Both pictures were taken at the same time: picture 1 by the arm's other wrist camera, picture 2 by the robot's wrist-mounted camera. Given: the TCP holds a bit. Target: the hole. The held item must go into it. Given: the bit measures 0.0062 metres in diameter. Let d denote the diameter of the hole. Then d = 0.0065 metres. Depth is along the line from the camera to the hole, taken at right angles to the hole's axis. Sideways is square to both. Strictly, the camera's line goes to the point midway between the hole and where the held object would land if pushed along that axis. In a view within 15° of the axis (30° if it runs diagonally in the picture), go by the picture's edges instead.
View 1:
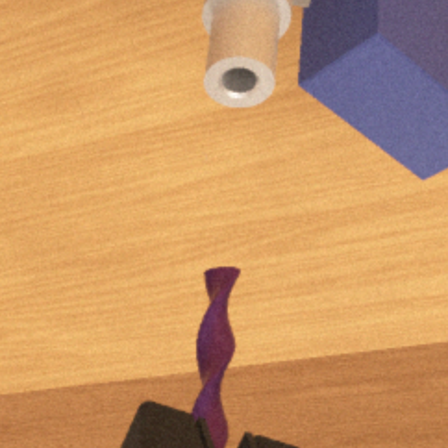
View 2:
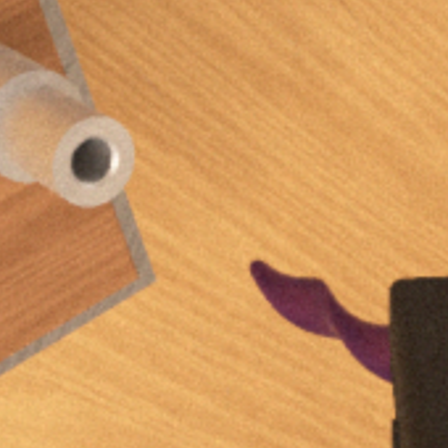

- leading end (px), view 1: (222, 271)
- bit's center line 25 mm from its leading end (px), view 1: (210, 405)
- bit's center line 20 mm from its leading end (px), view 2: (369, 338)
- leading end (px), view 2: (265, 276)
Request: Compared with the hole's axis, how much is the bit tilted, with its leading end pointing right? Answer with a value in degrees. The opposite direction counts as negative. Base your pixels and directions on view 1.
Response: -1
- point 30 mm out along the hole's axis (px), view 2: (211, 231)
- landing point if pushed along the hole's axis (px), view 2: (82, 166)
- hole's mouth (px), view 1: (239, 82)
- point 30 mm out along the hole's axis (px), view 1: (225, 208)
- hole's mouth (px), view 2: (94, 162)
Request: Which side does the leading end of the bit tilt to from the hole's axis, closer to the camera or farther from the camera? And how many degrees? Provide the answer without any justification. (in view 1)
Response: 0 degrees
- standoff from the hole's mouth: 45 mm
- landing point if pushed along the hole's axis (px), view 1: (243, 76)
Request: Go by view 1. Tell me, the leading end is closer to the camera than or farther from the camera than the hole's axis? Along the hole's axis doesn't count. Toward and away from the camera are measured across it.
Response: closer
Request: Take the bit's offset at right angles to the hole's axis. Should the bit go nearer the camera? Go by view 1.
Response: No
